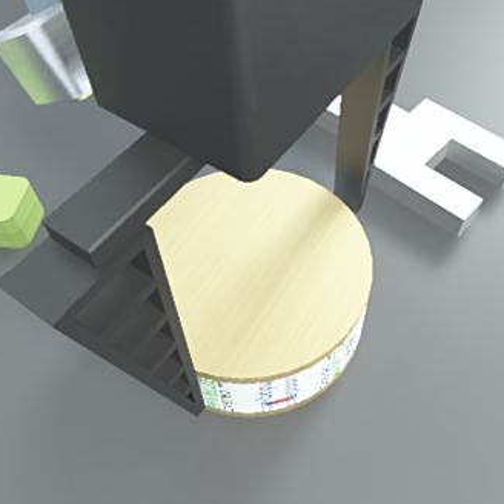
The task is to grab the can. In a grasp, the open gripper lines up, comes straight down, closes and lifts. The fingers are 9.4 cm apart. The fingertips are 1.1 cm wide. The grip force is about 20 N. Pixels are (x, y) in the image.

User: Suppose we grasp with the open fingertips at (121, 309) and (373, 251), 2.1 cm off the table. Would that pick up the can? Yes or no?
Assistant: Yes
